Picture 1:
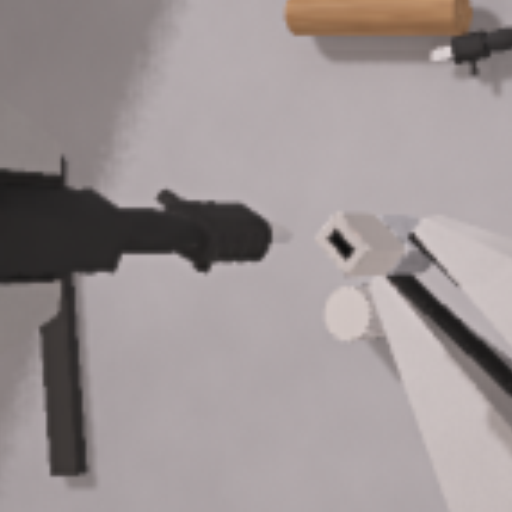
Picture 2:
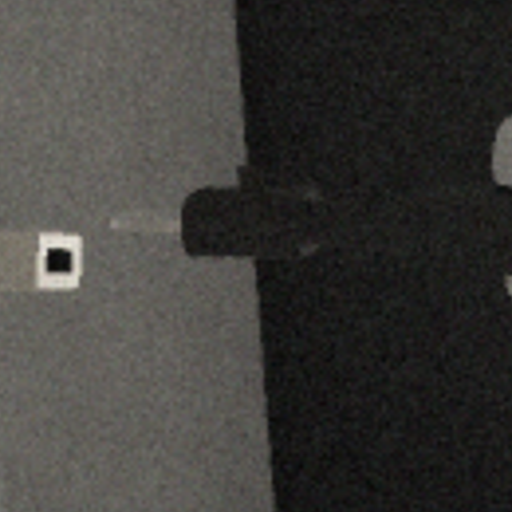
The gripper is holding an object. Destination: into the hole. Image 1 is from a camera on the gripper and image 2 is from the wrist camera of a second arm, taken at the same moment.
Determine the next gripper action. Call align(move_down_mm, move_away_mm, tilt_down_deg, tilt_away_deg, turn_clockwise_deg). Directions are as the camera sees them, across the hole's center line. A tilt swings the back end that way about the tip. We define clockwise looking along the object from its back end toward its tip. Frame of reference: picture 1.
align(1.7, -8.0, 0, 0, 15)

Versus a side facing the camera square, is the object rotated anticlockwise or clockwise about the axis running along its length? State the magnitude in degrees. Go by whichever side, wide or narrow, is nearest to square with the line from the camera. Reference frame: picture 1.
Can't tell exactly from this view: probably between 43° clockwise and 7° clockwise. I'd look again from closer, or from another side.
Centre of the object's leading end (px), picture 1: (287, 232)
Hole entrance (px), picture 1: (341, 244)
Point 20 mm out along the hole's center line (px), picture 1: (251, 244)
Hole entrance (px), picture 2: (59, 261)
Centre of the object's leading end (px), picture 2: (116, 220)
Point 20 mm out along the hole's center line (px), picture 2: (252, 263)
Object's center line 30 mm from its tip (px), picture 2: (396, 222)
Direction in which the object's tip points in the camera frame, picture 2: [-0.98, -0.01, 0.21]
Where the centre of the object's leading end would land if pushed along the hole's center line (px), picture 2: (97, 220)
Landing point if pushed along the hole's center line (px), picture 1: (296, 232)

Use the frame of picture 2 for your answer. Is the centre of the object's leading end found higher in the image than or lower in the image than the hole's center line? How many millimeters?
Higher, 4.1 mm
